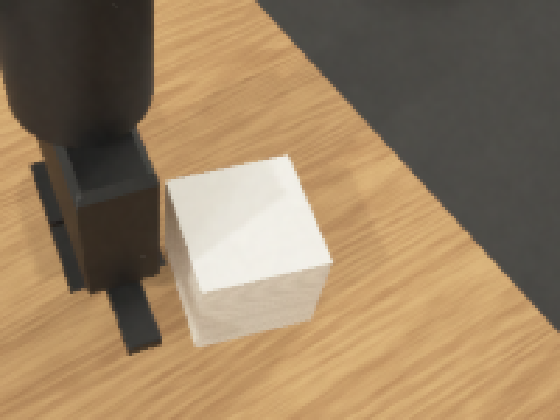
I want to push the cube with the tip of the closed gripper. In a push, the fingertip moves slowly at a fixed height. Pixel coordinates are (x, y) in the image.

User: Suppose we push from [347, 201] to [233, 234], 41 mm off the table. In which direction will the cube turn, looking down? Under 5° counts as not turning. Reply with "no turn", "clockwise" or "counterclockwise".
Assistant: no turn
